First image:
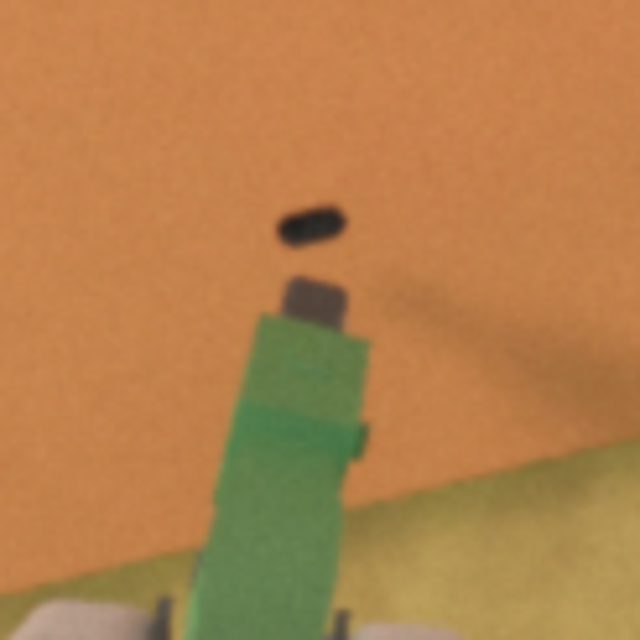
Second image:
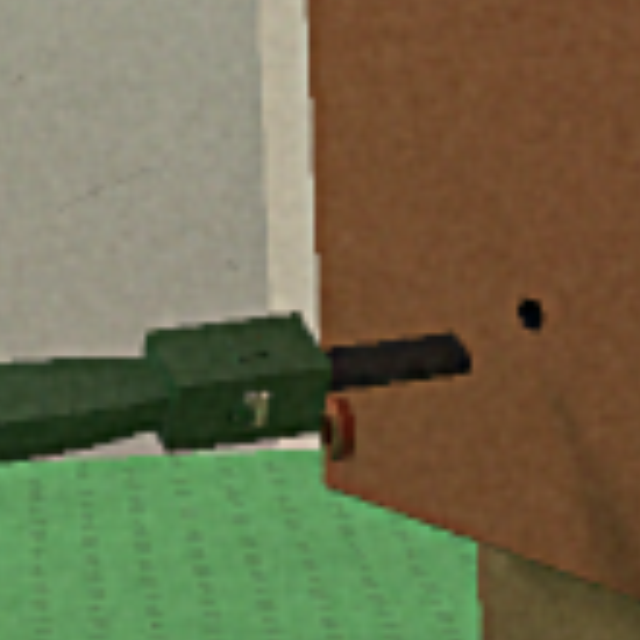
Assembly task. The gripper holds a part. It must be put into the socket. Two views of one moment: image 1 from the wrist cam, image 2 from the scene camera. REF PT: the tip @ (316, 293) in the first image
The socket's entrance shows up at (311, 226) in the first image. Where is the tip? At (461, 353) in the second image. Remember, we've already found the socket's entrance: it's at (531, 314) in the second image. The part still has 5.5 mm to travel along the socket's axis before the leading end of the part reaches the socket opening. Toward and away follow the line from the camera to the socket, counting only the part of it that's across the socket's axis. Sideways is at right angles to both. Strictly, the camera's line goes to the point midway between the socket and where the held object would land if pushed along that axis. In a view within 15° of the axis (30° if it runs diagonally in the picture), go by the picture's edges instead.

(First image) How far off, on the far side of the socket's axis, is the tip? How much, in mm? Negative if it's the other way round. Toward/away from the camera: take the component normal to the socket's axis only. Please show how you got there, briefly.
The first image: tip at (316, 293), socket at (311, 226)
The second image: tip at (461, 353), socket at (531, 314)
Let g be the gap along the axis, d the offset away from the first image's camera, and s the offset to the right in the first image
s ≈ 1.6 mm
In the first image it looks 3.5 mm out along the axis: 0.36 g + 0.93 d - 0.01 s = 3.5
In the second image it looks 5.0 mm out along the axis: 0.92 g + 0.26 d - 0.28 s = 5.0
Solving: g = 5.4 mm, d = 1.7 mm
So: 1.7
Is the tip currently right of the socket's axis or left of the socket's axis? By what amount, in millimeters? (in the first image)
Right, 1.6 mm
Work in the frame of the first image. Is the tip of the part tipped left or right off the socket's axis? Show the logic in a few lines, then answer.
Tip at (316, 293)
30 mm back along its center line: (273, 529)
If it were straight, that would be at (239, 517)
The difference has a component of 36.6 px right
At about 20.64 px/mm, that's 36.6 / 20.64 = 1.8 mm
Its tail end leans asin(1.8 / 30) = 3° that way, so its tip points left
So: Left
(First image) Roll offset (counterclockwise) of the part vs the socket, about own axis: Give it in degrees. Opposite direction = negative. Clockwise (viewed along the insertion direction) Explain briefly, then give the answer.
Across its tip, its midline runs from (284, 284) to (348, 301)
Matched to the socket, that would run from (285, 301) to (348, 284)
So it's rolled about 32° clockwise
So: -32
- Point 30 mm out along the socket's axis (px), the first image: (235, 431)
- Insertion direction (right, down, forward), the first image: [0.01, -0.22, 0.98]
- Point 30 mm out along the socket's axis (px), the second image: (123, 348)
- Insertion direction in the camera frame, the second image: [0.94, -0.09, 0.33]
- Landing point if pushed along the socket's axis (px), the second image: (533, 346)
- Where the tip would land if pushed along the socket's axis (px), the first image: (328, 259)
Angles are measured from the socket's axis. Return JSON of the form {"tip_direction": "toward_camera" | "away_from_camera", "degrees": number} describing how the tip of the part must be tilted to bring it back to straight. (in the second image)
{"tip_direction": "toward_camera", "degrees": 2}
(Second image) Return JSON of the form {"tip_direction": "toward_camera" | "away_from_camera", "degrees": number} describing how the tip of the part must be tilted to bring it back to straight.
{"tip_direction": "toward_camera", "degrees": 2}
